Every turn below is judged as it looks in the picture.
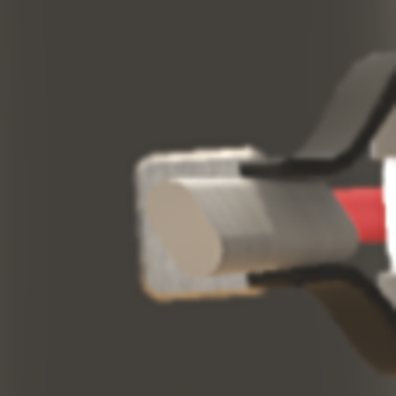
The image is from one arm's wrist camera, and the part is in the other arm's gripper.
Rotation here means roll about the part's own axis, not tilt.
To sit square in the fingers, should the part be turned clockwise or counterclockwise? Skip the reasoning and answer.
clockwise
